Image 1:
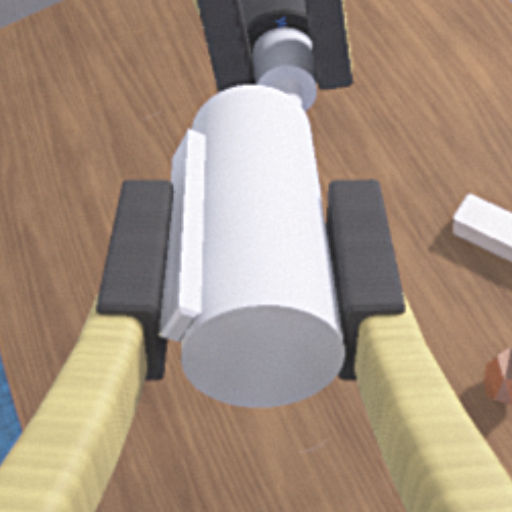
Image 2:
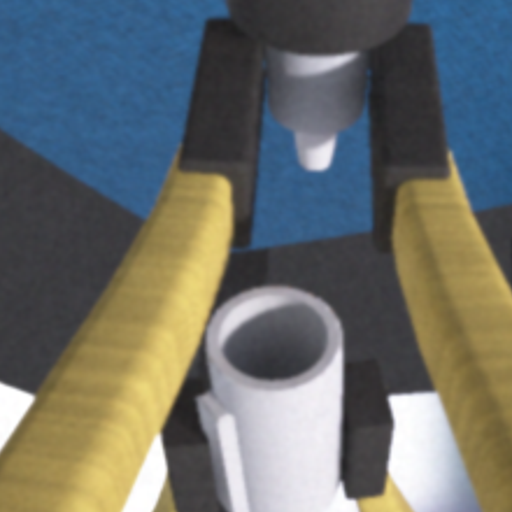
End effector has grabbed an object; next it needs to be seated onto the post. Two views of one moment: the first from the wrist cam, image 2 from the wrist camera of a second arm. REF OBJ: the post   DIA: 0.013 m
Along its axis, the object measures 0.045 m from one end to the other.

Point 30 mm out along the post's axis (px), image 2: (310, 301)
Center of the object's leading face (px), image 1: (250, 134)
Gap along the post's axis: 21.7 mm
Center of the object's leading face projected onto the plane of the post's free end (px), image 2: (271, 231)
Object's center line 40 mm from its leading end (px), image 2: (284, 469)
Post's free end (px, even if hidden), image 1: (288, 119)
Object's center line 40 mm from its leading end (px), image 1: (261, 329)
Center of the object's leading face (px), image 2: (273, 336)

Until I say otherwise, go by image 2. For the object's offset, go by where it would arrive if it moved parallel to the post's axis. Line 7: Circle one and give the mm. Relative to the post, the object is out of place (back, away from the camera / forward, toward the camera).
Forward, toward the camera, 12.5 mm

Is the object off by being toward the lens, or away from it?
Toward the lens, 12.5 mm.

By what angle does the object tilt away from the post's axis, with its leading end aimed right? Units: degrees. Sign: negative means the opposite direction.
-2

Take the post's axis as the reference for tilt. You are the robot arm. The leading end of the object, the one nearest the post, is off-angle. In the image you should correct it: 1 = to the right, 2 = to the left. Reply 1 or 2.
1
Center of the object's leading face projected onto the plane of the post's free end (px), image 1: (250, 64)
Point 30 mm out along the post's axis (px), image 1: (295, 226)
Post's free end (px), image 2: (314, 159)

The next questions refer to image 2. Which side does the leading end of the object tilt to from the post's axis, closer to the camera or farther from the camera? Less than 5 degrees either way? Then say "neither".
neither

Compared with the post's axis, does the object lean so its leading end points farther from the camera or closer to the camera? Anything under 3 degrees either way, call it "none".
none
